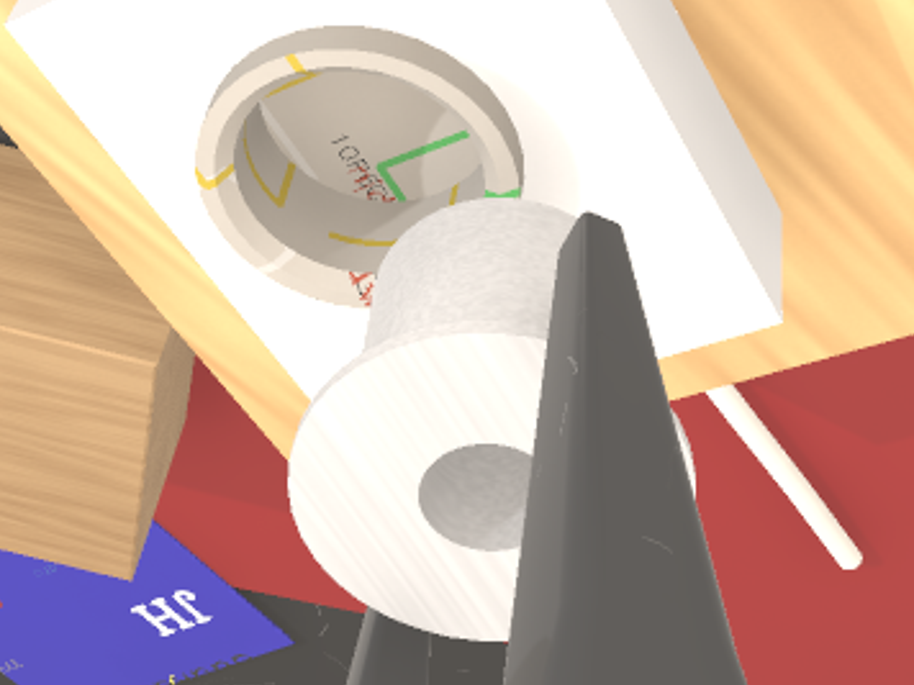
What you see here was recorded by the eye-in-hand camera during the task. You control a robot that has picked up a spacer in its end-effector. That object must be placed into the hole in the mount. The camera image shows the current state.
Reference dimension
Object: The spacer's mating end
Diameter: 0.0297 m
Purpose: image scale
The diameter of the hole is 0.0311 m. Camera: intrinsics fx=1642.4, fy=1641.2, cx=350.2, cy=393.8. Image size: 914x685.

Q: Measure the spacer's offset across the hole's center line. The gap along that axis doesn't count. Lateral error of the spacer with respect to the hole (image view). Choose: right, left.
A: Right
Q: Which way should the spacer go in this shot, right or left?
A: It should go left.
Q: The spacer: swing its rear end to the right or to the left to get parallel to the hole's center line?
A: left
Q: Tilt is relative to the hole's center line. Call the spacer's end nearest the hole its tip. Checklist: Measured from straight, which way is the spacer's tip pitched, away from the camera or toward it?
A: The tip is pitched 9.0° away from the camera.
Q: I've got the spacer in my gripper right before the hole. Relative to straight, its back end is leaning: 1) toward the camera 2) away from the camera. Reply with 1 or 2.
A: 1
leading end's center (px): (501,309)
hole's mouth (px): (355,188)
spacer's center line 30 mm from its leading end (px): (490,479)
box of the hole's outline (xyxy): [230, 81, 482, 284]
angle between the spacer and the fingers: 0.0°
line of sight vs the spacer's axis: 34.6°
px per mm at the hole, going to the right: 8.3
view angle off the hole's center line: 40.2°
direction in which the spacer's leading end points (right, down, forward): [0.11, -0.61, 0.79]
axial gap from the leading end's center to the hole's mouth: 15.4 mm
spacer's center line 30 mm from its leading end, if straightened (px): (469,509)
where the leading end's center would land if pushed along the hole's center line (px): (515,223)
